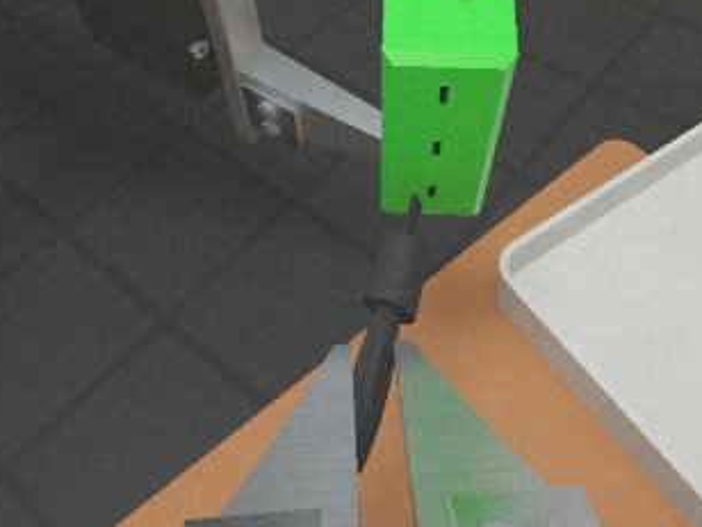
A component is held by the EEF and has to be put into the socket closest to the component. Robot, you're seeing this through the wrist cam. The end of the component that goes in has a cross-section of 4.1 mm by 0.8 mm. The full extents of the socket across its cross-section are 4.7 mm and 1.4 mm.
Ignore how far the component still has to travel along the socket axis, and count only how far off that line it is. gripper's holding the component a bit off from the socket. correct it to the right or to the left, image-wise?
to the right
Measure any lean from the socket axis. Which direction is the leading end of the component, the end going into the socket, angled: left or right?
right
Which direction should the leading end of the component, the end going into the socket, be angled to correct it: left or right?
left
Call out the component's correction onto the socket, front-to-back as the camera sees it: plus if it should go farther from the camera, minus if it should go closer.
-2 mm
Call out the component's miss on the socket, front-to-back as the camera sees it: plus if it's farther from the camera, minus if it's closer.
+2 mm
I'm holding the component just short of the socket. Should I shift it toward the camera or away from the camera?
I should shift it toward the camera.
